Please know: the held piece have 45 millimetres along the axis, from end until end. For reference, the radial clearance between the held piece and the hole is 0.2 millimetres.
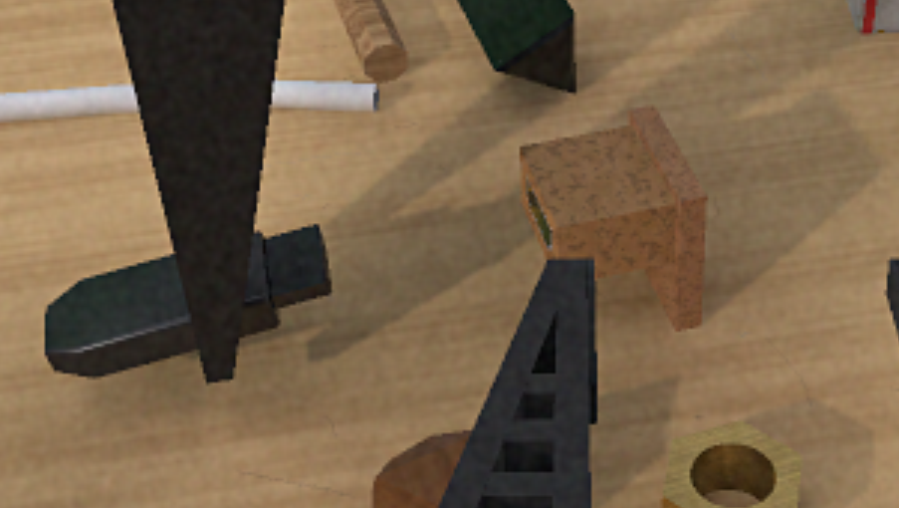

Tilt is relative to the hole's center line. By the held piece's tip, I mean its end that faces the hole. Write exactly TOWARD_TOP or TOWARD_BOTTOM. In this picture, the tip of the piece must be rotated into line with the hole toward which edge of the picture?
TOWARD_BOTTOM
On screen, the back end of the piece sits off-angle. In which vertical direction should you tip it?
Up
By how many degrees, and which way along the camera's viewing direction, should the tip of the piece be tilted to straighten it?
11° away from the camera
